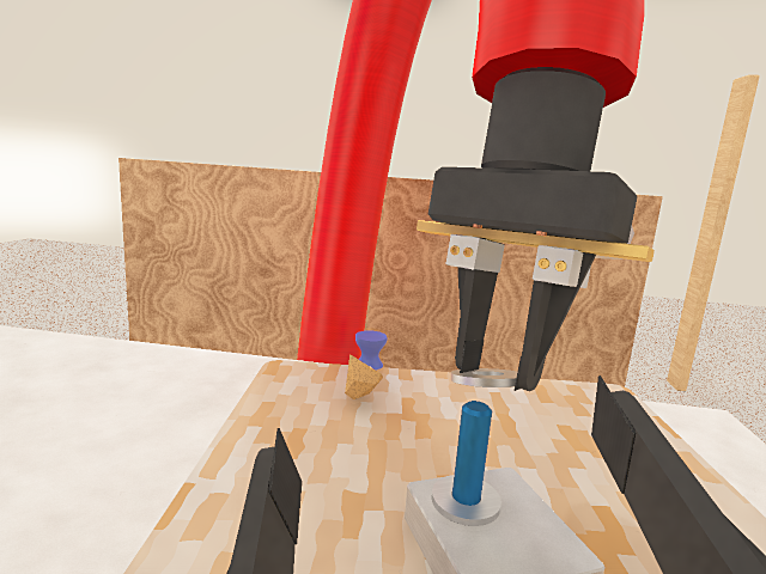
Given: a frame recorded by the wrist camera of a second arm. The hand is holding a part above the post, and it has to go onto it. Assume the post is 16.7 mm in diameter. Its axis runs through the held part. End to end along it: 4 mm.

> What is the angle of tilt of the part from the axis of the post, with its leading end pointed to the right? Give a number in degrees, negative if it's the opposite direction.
7.0

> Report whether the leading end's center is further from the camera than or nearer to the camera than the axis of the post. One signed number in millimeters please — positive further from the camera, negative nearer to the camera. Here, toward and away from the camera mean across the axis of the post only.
-1.8

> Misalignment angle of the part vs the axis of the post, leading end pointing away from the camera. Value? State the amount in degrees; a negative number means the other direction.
-14.6

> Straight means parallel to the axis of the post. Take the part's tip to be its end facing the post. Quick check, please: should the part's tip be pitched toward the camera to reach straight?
No

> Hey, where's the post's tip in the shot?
(477, 406)

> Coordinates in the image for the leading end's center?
(487, 381)

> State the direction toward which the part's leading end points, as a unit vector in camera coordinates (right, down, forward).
[-0.01, 1.00, -0.04]

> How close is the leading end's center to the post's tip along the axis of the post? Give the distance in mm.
16.3 mm

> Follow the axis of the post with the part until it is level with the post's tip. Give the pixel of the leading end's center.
(484, 408)
